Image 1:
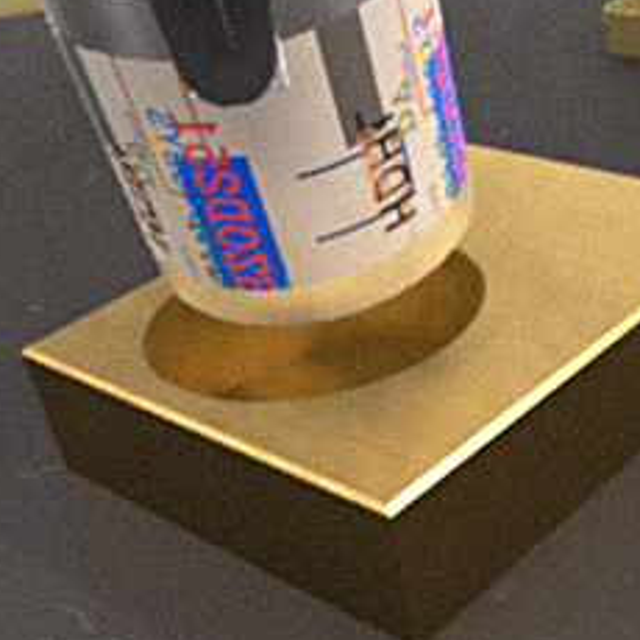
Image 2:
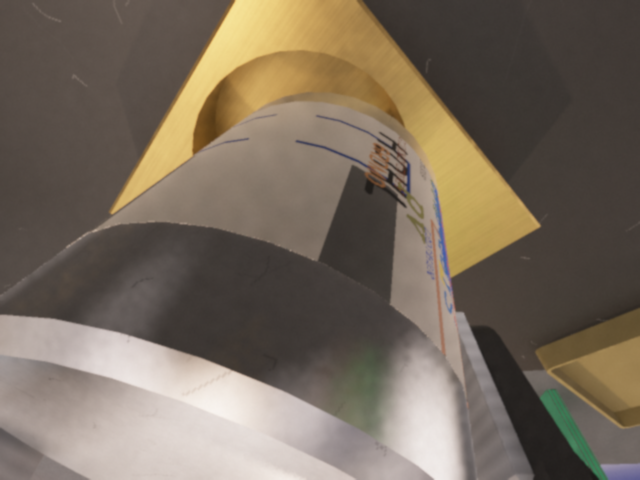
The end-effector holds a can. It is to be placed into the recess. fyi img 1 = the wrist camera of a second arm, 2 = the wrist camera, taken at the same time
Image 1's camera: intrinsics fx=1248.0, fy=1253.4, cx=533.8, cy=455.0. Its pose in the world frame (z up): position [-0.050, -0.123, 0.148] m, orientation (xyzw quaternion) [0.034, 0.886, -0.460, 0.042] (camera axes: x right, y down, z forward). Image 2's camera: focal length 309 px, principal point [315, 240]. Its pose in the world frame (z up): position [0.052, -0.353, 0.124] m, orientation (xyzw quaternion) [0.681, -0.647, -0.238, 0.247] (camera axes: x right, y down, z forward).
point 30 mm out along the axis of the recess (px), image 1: [283, 169]
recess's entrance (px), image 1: [315, 307]
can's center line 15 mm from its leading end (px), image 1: [298, 161]
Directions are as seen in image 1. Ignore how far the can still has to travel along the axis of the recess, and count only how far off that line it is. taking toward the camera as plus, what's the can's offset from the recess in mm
-6.6 mm
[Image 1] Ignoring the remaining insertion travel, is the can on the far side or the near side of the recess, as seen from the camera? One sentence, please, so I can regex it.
It is on the far side.
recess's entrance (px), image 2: [301, 172]
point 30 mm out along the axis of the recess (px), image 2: [296, 228]
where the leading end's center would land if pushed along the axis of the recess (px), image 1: [332, 289]
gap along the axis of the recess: 15.2 mm
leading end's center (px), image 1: [318, 222]
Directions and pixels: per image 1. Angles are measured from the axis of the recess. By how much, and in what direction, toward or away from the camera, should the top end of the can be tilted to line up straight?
13° away from the camera
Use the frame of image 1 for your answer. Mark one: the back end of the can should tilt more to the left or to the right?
right
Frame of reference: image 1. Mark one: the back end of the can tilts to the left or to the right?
left
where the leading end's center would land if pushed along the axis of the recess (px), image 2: [322, 181]
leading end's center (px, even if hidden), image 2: [323, 206]
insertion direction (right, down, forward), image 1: [0.11, 0.81, 0.57]
